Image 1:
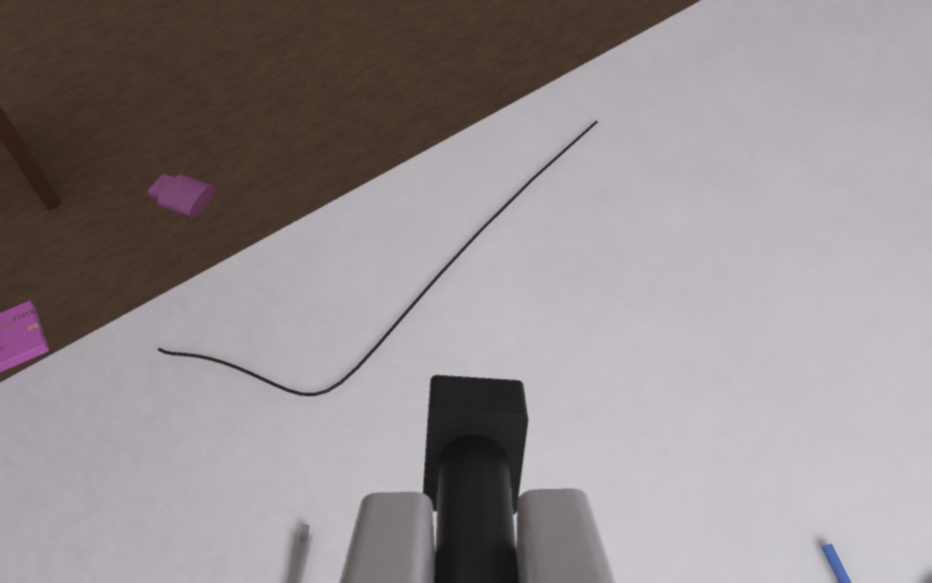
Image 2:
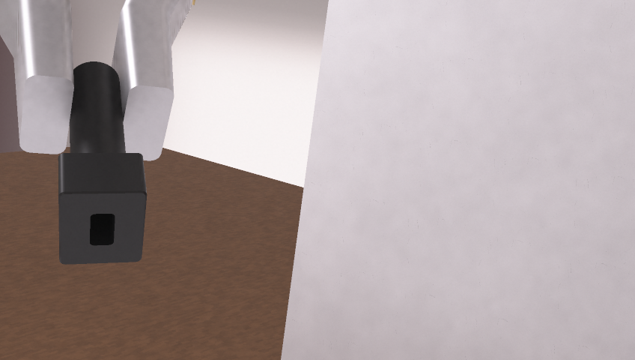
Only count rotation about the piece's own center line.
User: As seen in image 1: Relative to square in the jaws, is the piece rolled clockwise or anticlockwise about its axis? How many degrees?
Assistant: Clockwise, 6 deg
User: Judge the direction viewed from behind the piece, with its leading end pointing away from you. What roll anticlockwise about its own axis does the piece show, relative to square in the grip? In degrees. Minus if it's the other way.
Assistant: -6
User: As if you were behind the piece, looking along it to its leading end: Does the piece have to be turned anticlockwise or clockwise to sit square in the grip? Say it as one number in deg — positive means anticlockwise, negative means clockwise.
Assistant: 6
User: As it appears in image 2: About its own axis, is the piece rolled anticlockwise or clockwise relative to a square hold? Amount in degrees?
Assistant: Anticlockwise, 6 deg
